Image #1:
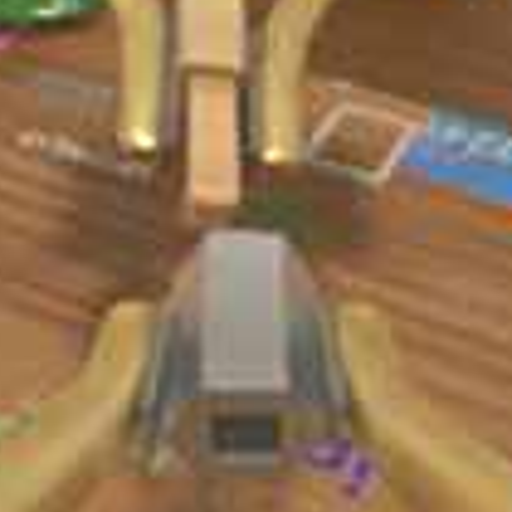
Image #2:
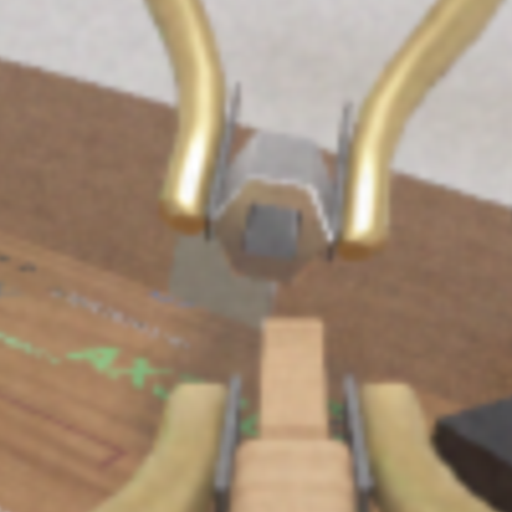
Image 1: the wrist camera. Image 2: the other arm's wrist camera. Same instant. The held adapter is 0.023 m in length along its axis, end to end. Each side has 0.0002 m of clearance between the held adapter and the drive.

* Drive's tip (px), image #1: (211, 215)
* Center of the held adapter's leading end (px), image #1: (244, 278)
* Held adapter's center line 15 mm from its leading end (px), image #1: (244, 378)
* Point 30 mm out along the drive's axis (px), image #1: (214, 390)
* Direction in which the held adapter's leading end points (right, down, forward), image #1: [-0.01, -0.67, 0.74]
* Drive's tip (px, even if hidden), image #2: (292, 341)
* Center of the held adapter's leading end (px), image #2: (271, 231)
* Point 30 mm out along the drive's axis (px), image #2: (292, 244)
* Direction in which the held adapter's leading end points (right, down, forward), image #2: [-0.03, 0.43, -0.90]
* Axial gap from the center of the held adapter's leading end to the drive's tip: 0.0187 m
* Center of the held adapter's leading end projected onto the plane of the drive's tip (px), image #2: (269, 291)
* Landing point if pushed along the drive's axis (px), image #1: (239, 178)
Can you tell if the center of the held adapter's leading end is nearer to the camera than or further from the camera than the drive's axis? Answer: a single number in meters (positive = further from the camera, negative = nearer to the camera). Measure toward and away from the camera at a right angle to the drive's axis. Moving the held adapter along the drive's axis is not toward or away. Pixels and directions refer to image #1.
-0.0056
